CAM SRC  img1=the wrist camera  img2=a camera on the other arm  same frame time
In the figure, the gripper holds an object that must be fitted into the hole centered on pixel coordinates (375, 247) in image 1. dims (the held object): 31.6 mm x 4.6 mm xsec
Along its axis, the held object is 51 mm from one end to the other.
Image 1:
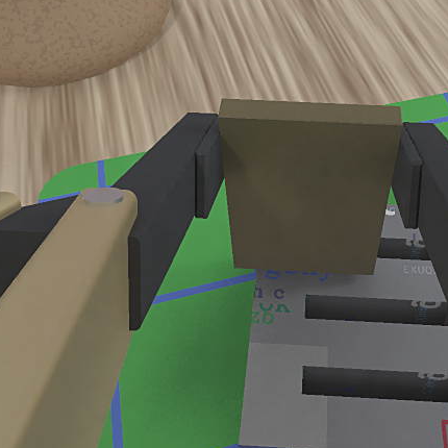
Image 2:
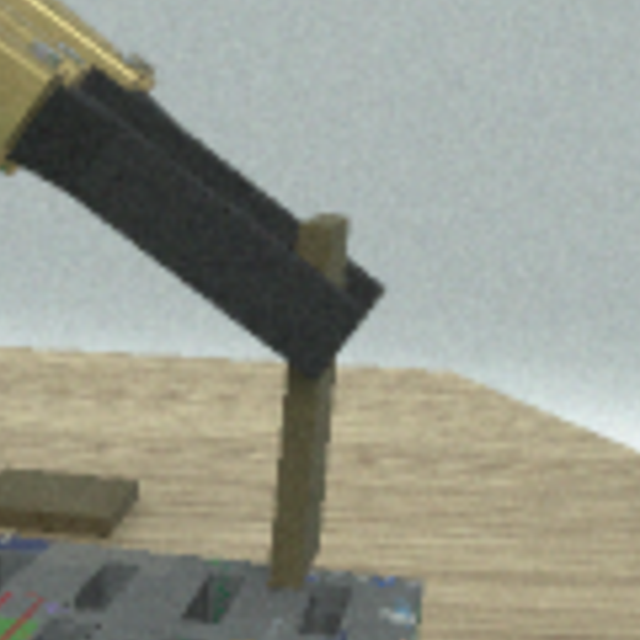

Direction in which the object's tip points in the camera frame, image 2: [-0.08, 0.97, 0.21]
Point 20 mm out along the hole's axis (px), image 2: (338, 467)
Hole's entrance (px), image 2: (325, 609)
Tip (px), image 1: (303, 263)
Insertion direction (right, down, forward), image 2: [-0.08, 0.97, 0.21]
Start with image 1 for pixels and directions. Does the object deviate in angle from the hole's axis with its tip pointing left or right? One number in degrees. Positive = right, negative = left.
0
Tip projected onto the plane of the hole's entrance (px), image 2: (293, 580)
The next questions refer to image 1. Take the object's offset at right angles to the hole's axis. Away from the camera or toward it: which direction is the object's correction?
Away from the camera.
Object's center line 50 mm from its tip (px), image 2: (325, 223)
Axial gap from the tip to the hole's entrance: 1.9 mm
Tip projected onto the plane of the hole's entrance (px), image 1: (303, 267)
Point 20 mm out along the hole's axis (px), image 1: (385, 197)
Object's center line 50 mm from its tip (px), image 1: (310, 113)
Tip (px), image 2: (294, 568)
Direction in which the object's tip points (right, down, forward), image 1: [-0.01, 0.73, 0.69]
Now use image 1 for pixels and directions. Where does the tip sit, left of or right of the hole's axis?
Left
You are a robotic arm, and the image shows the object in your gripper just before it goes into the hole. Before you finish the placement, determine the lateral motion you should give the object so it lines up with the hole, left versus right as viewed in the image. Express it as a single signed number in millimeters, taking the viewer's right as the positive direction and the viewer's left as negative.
+16.2 mm
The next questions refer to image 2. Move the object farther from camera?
No
